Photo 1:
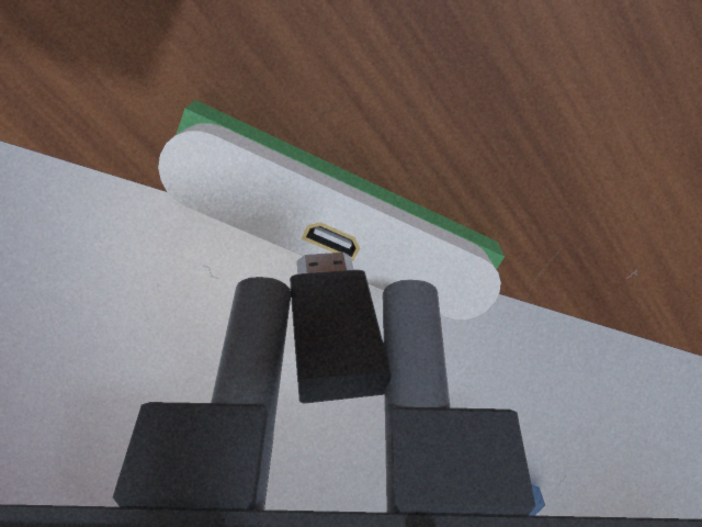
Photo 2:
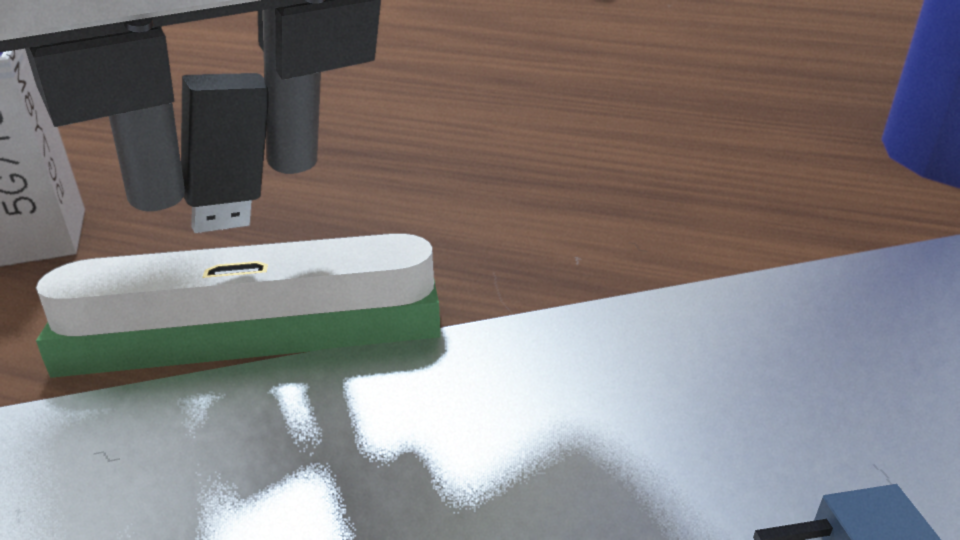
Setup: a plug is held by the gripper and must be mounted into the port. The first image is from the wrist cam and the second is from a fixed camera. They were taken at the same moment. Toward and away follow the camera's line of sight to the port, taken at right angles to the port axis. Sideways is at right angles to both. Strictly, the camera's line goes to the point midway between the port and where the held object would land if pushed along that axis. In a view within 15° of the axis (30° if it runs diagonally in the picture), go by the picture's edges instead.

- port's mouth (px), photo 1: [332, 240]
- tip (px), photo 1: [323, 259]
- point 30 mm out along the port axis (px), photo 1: [329, 290]
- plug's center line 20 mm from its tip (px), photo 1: [333, 314]
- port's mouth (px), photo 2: [236, 268]
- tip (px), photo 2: [219, 224]
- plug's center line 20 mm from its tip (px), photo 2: [223, 157]
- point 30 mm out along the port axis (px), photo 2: [215, 162]
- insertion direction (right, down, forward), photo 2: [0.02, 0.88, 0.48]
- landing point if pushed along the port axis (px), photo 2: [228, 270]
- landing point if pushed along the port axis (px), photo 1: [325, 239]
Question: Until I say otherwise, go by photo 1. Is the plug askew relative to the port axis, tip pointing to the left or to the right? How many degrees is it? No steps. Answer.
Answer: 8.9° left
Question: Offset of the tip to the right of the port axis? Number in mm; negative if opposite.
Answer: -1.9
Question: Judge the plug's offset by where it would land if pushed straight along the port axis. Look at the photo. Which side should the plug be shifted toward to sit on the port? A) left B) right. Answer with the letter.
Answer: B
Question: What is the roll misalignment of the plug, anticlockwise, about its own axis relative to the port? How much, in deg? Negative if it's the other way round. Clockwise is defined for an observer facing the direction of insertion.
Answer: 25.2
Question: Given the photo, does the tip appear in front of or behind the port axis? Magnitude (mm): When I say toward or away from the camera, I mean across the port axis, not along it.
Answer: 0.0 mm
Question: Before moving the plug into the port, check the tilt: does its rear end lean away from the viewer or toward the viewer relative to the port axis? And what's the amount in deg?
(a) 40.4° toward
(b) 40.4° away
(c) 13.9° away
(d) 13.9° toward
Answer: c
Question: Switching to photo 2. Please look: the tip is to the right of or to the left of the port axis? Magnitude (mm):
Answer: 1.9 mm left
